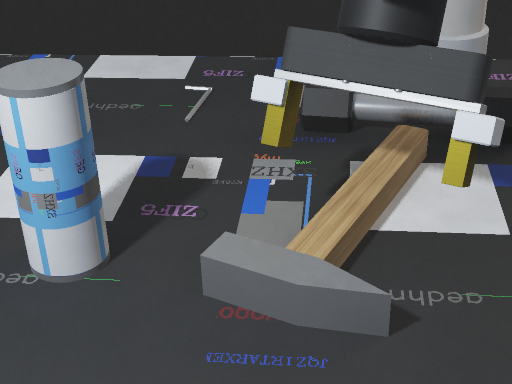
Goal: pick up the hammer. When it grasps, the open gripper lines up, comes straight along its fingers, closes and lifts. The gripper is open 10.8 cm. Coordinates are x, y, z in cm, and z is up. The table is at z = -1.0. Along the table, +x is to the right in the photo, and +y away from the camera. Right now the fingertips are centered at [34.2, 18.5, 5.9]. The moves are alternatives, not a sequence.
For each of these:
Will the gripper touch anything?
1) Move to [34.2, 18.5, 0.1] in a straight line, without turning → No
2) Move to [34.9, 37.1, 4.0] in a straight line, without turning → No
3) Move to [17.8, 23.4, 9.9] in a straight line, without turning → No
